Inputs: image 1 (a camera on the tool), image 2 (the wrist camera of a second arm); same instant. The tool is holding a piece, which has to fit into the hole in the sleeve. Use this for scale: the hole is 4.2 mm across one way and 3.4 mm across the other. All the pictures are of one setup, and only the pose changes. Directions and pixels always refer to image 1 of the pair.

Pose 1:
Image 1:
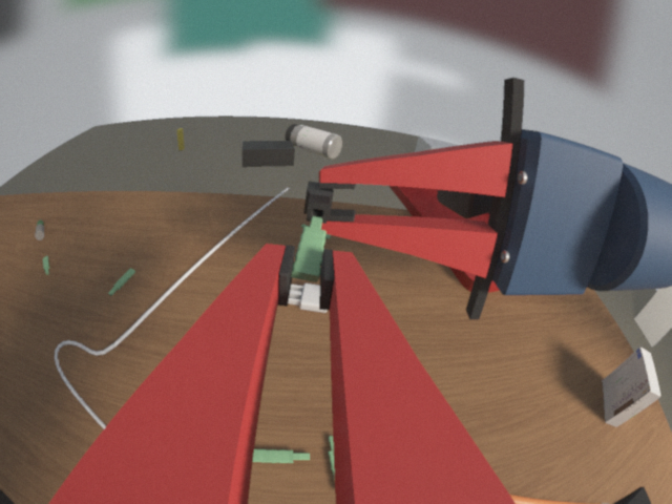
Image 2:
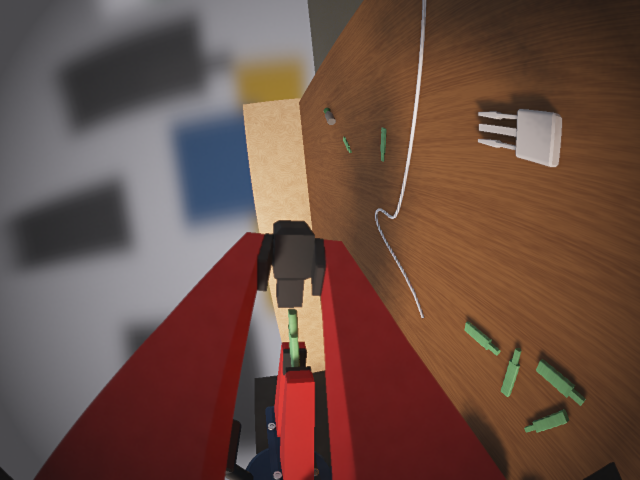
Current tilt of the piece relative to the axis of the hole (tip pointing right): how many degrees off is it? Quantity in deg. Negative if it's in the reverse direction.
4
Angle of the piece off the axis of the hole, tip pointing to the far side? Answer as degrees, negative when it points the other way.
-5
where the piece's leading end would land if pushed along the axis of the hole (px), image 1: (317, 215)
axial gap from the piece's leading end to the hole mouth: 4.0 mm

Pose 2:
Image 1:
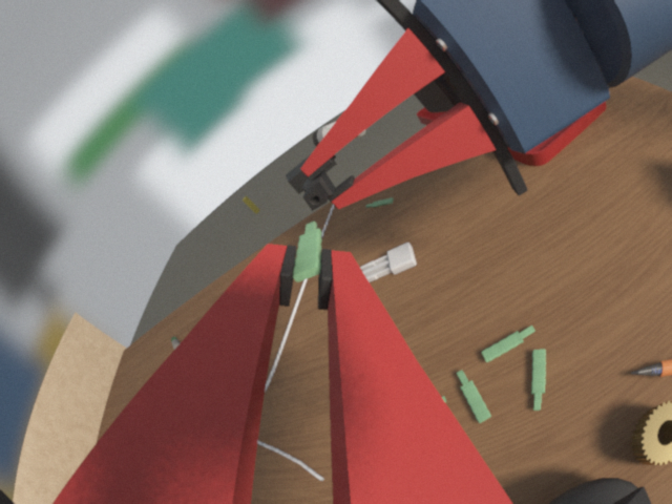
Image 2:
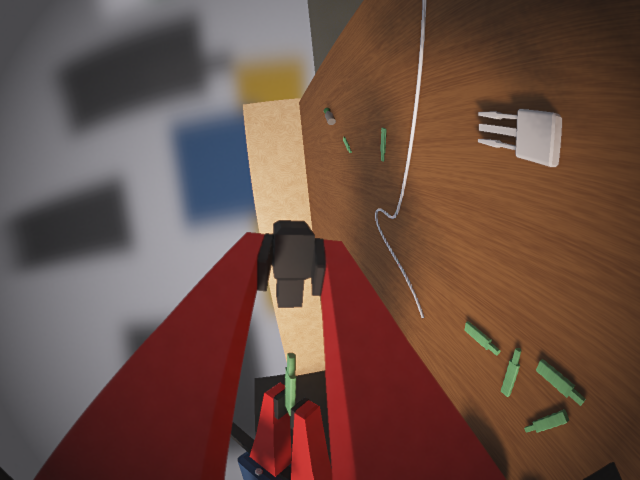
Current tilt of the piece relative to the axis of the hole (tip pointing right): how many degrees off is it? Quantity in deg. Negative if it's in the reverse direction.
-4
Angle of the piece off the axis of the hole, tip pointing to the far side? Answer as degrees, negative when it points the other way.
5
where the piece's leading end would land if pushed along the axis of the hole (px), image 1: (318, 201)
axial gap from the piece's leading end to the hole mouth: 22.6 mm
